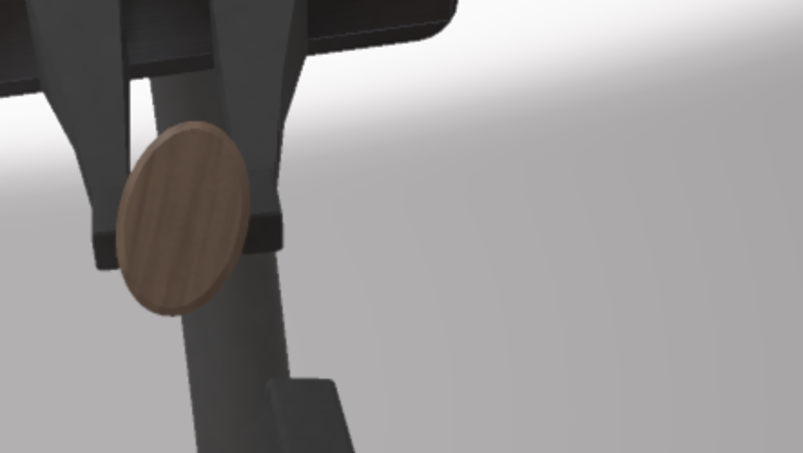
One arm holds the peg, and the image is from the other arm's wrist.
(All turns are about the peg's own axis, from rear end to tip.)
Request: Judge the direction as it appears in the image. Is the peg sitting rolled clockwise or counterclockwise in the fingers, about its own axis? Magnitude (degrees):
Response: 17° clockwise
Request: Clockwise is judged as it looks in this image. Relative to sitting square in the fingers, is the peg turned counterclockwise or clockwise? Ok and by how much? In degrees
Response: 17° clockwise
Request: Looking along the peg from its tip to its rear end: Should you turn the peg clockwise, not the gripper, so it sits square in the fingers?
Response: No
